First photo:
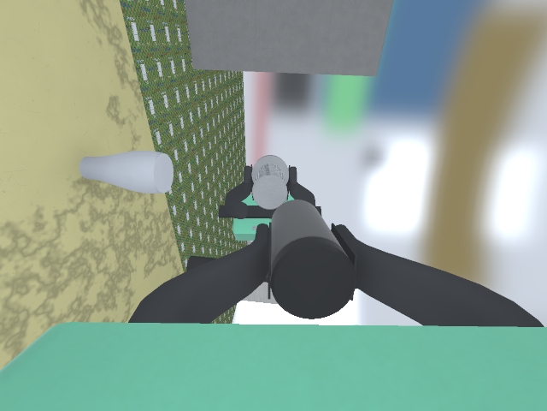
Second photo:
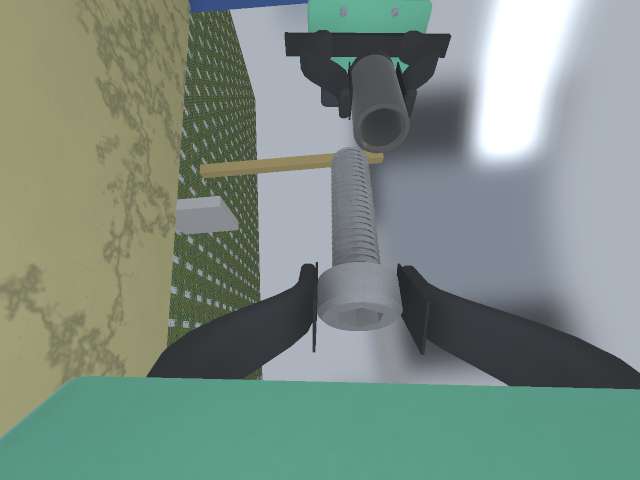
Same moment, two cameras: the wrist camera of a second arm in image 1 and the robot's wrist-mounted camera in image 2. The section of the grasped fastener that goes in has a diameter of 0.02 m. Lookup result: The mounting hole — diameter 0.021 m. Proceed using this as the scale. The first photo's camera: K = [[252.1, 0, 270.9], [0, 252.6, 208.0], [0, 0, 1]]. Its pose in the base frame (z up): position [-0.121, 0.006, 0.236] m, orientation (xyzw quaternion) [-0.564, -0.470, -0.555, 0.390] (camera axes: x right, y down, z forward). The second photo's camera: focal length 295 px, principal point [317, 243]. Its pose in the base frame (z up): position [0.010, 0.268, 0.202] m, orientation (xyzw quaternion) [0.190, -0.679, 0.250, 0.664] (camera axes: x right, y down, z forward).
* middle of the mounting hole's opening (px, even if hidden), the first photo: [296, 224]
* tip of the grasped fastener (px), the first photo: [269, 192]
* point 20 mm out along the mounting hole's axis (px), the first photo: [293, 213]
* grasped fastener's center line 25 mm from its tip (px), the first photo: [270, 185]
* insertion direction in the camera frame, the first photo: [0.00, 0.26, -0.97]
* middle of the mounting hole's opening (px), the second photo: [381, 130]
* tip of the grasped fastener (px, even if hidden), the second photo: [349, 161]
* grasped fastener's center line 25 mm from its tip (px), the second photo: [351, 194]
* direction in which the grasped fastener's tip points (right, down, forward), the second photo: [0.02, -0.81, 0.59]
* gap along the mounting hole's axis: 3.7 mm
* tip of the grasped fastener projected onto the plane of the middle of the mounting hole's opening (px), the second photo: [349, 157]
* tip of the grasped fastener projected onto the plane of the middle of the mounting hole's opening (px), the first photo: [269, 194]
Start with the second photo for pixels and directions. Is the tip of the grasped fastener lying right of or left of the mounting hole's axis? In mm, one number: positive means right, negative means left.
-17.9
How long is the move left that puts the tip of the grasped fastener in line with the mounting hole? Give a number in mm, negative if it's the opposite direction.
-17.9
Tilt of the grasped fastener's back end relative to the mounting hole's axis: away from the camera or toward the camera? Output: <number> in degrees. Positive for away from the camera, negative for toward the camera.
0.0
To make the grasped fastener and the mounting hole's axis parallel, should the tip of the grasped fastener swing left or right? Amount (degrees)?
0.0°
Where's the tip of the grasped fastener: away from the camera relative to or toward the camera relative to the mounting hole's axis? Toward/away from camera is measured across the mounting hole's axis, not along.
away
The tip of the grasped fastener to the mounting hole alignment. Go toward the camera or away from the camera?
toward
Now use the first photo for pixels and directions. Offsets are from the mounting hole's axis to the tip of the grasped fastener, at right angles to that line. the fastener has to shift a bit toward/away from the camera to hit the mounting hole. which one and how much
away, 18.9 mm
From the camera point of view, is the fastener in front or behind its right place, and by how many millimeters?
In front, 18.9 mm
